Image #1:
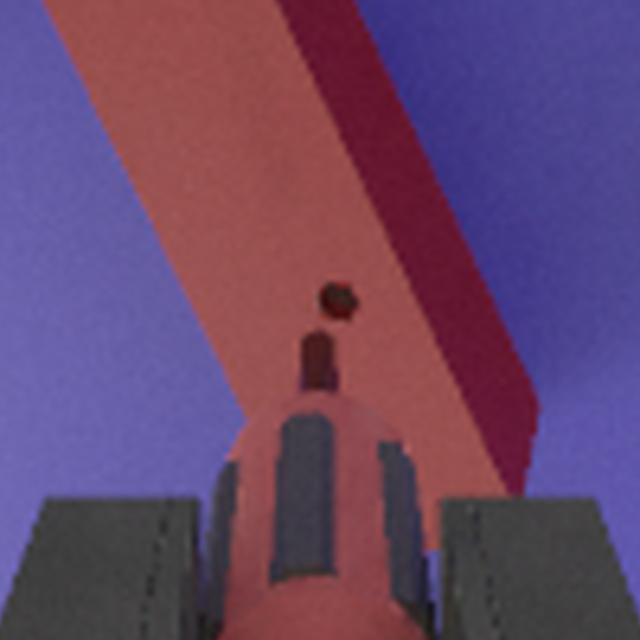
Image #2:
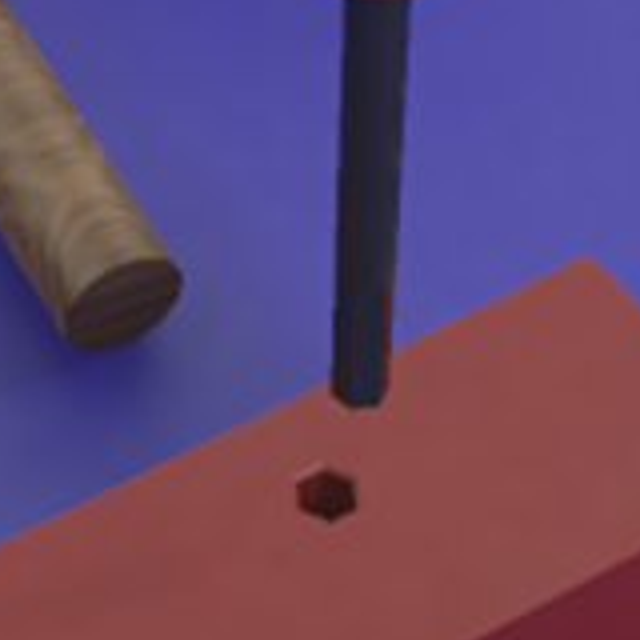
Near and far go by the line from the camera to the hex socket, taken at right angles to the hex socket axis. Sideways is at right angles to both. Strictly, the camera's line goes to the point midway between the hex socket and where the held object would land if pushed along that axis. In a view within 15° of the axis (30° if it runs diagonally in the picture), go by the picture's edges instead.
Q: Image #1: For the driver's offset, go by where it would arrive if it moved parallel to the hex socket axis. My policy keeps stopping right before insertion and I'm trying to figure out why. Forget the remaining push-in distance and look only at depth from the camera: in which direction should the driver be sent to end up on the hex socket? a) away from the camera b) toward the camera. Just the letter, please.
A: b

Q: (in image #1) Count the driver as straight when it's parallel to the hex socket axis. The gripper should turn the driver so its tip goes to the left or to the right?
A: So the tip goes to the right.

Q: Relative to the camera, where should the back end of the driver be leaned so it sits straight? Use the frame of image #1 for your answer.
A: Away from the camera

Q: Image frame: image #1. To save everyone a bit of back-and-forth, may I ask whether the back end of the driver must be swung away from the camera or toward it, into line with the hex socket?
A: Away

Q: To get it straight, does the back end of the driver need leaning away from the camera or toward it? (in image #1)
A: Away from the camera
